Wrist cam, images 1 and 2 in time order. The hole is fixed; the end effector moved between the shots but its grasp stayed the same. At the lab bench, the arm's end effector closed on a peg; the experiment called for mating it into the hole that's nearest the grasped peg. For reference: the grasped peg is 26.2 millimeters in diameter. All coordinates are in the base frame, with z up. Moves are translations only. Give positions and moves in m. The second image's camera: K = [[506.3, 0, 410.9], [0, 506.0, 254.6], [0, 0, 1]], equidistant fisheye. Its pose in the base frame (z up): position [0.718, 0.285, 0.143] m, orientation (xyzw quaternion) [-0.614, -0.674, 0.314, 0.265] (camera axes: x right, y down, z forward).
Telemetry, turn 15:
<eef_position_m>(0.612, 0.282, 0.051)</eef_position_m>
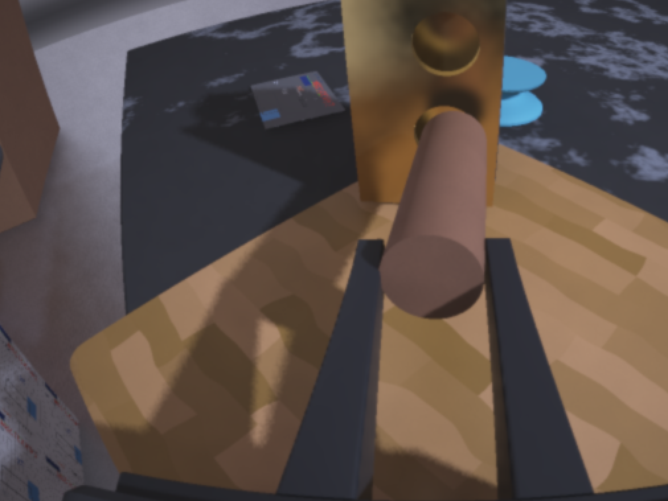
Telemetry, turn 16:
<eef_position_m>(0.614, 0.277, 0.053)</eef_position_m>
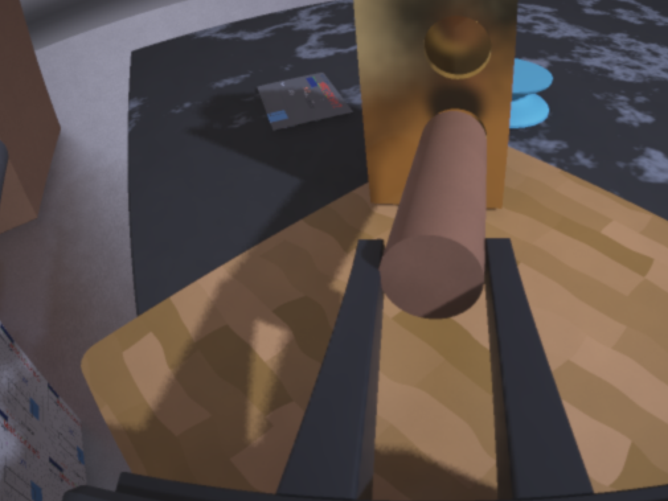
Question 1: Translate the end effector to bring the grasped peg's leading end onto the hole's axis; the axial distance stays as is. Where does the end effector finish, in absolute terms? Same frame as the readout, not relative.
(0.614, 0.277, 0.047)

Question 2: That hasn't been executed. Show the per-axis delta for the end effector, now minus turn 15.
(0.002, -0.005, 0.002)
